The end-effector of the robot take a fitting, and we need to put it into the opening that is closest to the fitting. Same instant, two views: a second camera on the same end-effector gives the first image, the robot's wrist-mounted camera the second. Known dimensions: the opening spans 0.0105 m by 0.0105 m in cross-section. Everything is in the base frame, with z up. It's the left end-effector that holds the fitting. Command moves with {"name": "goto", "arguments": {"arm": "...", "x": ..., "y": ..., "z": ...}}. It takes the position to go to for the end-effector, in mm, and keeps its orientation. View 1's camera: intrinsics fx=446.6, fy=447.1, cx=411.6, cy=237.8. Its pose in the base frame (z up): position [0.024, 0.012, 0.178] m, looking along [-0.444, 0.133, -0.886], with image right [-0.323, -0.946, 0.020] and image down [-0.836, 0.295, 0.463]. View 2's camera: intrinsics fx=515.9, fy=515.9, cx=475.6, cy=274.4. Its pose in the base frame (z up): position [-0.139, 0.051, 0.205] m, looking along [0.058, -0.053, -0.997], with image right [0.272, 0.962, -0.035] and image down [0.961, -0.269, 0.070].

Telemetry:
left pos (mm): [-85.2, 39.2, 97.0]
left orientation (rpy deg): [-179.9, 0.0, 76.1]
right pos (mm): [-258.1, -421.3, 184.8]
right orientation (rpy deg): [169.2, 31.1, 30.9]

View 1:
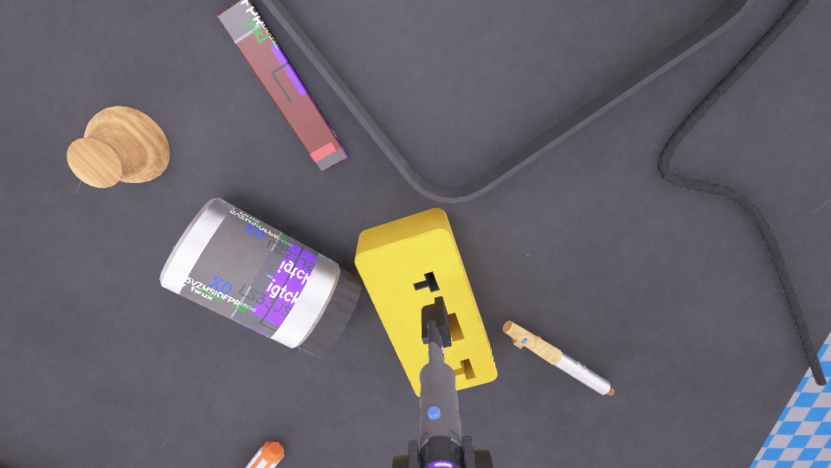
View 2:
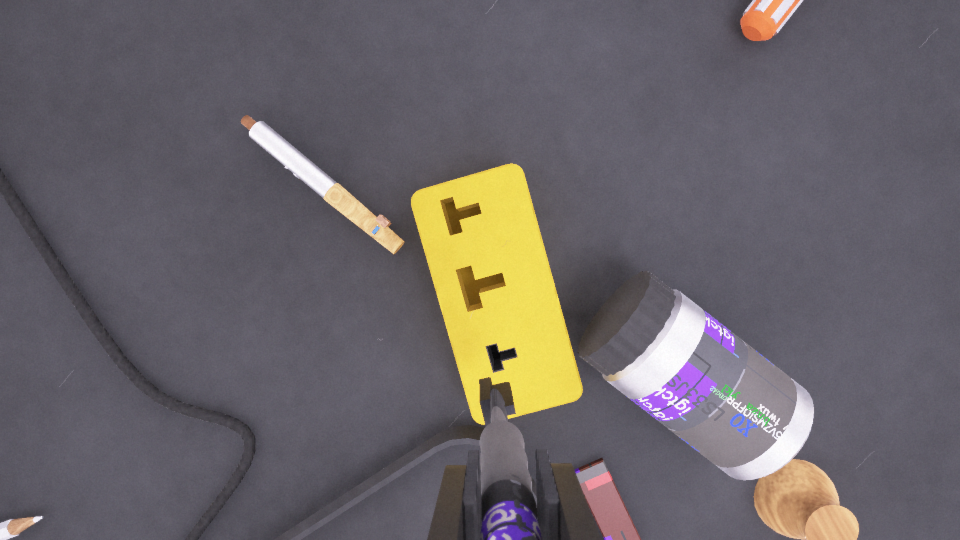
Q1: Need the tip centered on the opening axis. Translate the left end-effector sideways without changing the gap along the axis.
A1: {"name": "goto", "arguments": {"arm": "left", "x": -89.8, "y": 43.3, "z": 97.0}}
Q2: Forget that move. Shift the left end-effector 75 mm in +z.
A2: {"name": "goto", "arguments": {"arm": "left", "x": -85.2, "y": 39.2, "z": 172.0}}
